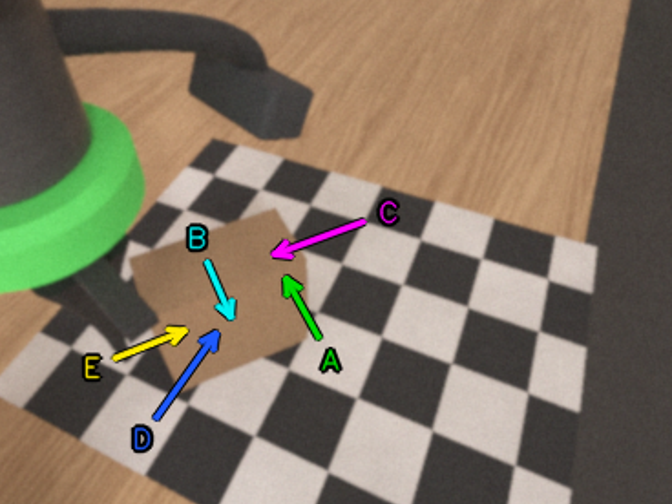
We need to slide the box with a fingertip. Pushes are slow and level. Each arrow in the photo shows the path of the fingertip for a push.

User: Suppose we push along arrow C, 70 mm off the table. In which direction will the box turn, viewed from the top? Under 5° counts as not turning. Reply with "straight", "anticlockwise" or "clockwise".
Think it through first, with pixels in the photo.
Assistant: The push goes from (363, 221) to (274, 254).
In the photo, it goes mostly left.
The center of mass is at (226, 302). Projected to the push's height, it's at (220, 274).
The push's line passes through the center of mass.
Pushing left, through the center of mass, slides it with almost no turn.
Answer: straight
